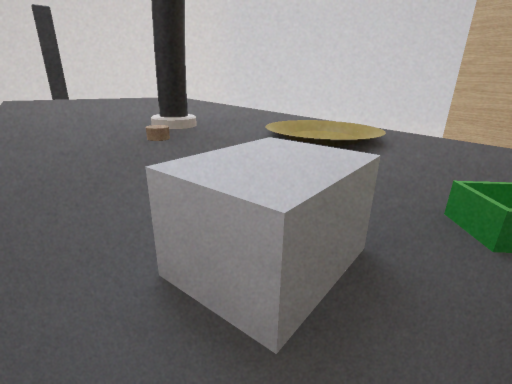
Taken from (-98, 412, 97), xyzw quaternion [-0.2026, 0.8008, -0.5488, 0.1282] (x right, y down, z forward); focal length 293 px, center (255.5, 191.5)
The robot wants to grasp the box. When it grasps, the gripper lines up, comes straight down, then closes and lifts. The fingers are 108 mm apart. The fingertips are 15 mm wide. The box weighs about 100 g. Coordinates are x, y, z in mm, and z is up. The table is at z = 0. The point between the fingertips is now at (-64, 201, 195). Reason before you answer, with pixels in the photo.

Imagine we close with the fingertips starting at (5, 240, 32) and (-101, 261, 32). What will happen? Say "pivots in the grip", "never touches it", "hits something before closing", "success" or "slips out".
Open fingertips: (238, 174) and (397, 217)
Their height above the table: 32 mm
Way in: clear.
The fingers overlap it by 27 mm from their tips.
Width at the pads: 73 mm
Once gripped, the pads press on it head-on.
Weight: about 100 g
Center of mass: (271, 214), 33 mm horizontally from the middle of where it's gripped
The pads can hold that.
Answer: success
